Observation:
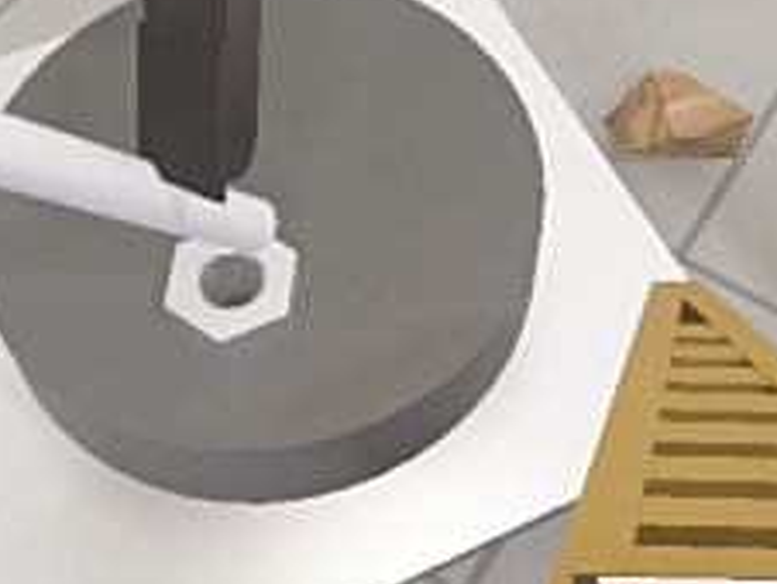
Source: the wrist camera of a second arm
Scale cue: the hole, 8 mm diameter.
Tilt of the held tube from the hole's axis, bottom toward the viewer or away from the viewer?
away

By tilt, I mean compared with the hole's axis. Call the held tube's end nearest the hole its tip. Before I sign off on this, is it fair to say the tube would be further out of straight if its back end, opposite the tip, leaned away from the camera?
No

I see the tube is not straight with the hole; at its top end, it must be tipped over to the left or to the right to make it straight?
It must be tipped to the right.

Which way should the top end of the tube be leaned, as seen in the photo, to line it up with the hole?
Right

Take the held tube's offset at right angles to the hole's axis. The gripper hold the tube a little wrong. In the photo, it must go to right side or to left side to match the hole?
Left side

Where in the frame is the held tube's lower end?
(252, 225)

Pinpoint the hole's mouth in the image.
(231, 278)

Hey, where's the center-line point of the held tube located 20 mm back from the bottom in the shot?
(144, 193)

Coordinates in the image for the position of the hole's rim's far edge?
(225, 251)

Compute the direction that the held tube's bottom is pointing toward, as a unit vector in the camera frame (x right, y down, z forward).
[0.48, 0.24, 0.84]

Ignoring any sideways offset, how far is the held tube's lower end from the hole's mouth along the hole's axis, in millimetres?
12.8 mm

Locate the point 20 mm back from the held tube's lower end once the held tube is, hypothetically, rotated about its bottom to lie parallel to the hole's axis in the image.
(233, 123)

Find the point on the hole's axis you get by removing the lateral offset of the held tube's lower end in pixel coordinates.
(218, 223)

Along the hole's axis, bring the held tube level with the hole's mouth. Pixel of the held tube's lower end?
(262, 281)
